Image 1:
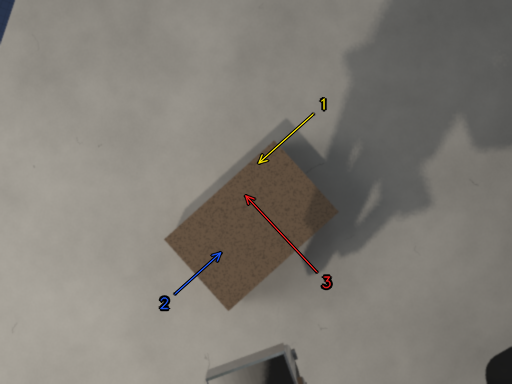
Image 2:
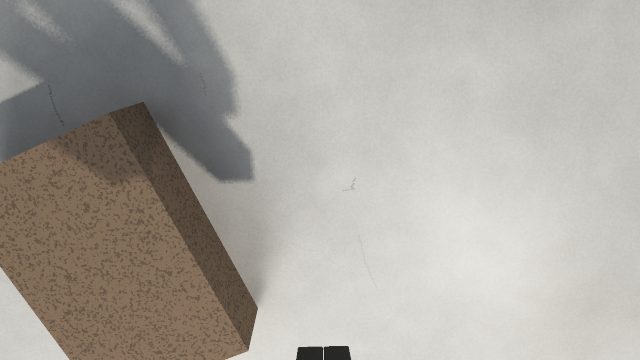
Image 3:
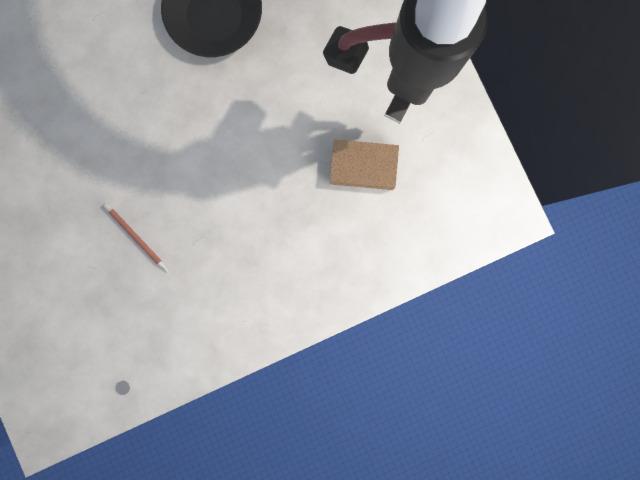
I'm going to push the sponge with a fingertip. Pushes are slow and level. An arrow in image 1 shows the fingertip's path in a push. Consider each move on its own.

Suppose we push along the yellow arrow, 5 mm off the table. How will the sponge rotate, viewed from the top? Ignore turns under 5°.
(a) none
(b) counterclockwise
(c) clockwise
b

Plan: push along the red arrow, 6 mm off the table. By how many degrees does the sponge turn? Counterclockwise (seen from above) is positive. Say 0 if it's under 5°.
38

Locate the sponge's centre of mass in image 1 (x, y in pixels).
[251, 224]
